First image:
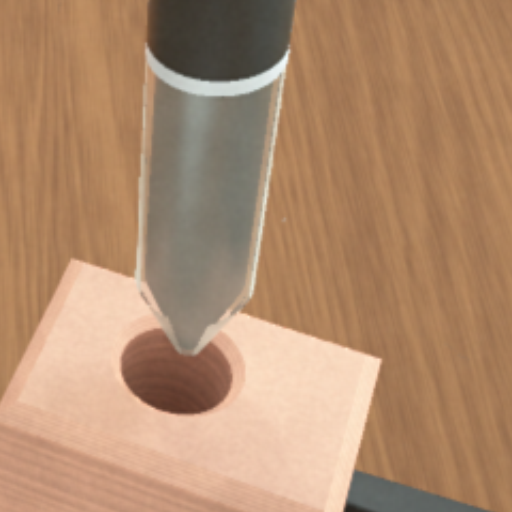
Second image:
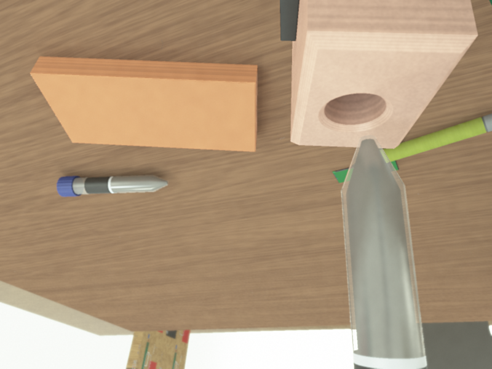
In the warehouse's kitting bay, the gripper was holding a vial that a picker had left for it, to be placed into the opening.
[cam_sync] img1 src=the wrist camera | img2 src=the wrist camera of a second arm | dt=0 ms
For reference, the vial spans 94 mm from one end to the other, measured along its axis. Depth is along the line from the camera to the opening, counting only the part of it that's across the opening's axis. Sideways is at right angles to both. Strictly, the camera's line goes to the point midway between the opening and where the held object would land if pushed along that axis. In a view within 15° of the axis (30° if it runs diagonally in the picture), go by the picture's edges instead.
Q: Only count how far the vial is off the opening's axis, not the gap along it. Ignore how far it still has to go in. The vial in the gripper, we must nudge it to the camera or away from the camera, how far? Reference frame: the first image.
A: Away from the camera, 2.5 mm.
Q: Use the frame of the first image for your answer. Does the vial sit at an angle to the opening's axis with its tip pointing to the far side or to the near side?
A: far side
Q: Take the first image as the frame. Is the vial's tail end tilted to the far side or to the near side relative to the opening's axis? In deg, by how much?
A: 3° to the near side
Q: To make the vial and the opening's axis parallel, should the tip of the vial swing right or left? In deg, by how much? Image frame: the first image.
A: 6° left
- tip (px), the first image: (188, 344)
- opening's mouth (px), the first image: (177, 363)
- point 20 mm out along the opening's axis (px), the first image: (207, 257)
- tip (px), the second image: (367, 137)
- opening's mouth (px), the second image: (354, 114)
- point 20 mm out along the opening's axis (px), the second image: (359, 191)
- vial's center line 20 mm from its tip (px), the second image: (375, 222)
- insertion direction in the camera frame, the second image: [0.06, -0.93, 0.37]
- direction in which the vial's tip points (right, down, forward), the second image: [0.00, -0.96, 0.27]
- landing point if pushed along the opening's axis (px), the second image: (365, 113)
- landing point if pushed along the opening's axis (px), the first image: (178, 378)
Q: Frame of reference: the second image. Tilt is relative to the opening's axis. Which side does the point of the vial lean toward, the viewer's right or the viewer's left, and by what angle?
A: The viewer's left, 2°
